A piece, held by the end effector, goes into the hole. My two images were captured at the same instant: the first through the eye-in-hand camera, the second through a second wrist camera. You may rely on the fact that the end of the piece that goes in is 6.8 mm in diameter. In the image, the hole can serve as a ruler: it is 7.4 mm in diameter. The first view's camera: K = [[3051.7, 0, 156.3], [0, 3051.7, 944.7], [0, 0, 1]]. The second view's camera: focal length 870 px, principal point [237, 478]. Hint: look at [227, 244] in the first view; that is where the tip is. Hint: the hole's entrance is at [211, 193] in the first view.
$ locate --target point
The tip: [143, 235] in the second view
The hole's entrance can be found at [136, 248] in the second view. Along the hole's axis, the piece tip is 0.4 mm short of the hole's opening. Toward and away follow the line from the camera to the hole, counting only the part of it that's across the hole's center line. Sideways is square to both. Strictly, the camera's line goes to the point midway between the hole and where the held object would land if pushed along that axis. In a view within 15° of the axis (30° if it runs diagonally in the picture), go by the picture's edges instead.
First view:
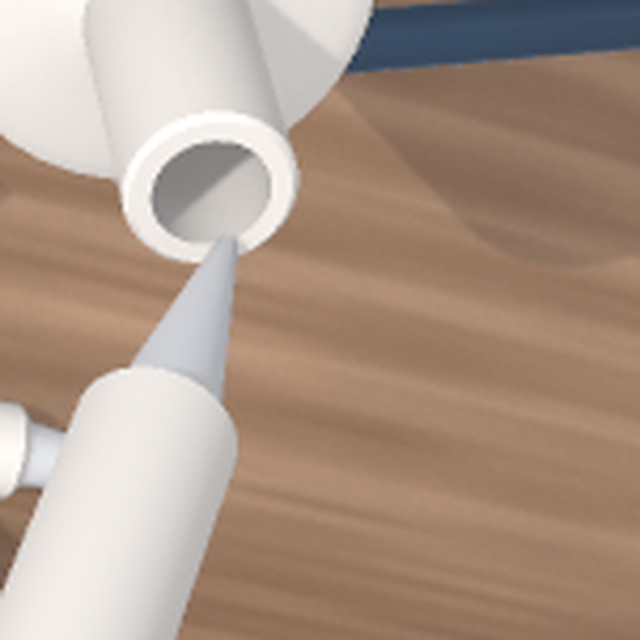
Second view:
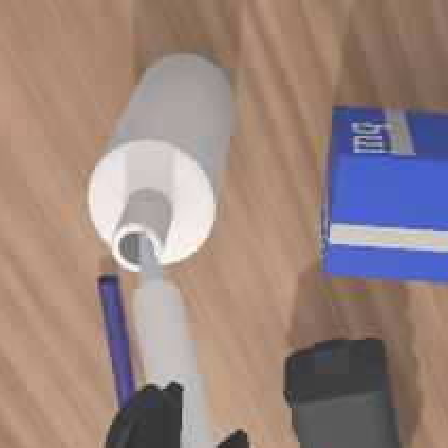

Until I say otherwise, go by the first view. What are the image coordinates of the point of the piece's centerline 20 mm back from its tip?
[152, 445]

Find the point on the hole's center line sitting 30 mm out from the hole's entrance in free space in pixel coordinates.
[297, 518]

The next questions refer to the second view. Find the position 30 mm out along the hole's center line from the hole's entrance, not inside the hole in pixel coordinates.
[111, 320]

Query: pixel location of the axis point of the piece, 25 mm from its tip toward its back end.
[161, 321]

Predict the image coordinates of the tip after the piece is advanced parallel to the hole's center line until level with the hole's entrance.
[143, 234]

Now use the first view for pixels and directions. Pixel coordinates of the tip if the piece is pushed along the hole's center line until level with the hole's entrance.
[226, 240]

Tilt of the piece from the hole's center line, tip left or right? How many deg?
21° right

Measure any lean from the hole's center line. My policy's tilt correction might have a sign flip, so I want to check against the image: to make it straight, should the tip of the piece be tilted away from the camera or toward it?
The tip should be tilted toward the camera.

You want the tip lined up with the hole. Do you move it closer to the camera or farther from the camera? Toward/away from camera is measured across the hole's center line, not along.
Closer
